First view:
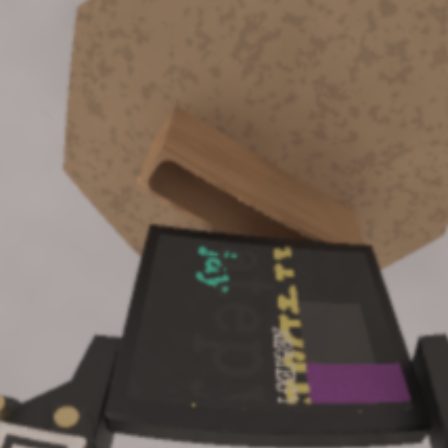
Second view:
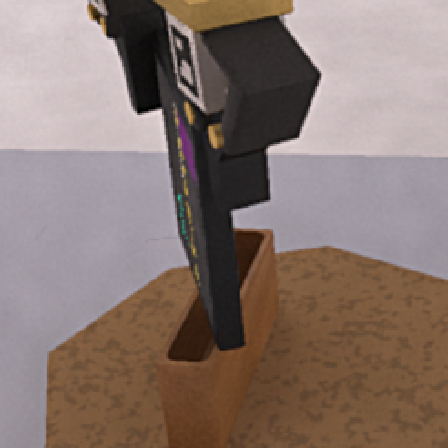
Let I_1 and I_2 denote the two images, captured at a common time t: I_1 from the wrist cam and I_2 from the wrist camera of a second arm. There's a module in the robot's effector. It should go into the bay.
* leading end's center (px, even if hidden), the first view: (261, 244)
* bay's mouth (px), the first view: (258, 230)
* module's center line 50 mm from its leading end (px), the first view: (270, 390)
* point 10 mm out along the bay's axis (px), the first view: (258, 252)
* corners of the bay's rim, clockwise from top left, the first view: (164, 155), (363, 266), (339, 290), (143, 186)
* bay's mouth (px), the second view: (220, 289)
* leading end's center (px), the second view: (209, 286)
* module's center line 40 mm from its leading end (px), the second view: (193, 154)
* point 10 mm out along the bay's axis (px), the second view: (216, 258)
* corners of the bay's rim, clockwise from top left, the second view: (231, 230), (267, 232), (206, 363), (162, 360)
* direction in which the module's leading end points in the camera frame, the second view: [0.02, 0.83, 0.55]
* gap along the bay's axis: 0.0025 m
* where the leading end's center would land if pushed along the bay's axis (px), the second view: (210, 294)
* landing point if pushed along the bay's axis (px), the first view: (261, 239)
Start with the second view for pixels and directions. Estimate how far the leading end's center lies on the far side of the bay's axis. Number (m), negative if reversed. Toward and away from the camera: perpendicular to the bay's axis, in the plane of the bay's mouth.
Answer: -0.0016
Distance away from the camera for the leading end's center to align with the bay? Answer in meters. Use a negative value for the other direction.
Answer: 0.0016
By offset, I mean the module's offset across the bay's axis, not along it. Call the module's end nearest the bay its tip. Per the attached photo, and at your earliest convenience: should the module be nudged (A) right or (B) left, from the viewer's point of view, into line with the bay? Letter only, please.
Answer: A
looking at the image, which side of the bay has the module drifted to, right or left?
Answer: left
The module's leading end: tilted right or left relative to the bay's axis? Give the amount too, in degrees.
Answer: 0.0 degrees
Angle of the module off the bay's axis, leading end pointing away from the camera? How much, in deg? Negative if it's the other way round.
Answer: 1.0
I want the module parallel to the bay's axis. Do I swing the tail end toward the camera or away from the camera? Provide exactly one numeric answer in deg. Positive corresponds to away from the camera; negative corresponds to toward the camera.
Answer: 1.0
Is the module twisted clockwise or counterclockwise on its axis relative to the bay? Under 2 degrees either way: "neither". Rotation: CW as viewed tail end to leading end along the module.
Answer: counterclockwise
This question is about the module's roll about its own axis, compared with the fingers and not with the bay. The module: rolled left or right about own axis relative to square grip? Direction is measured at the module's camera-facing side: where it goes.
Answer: left
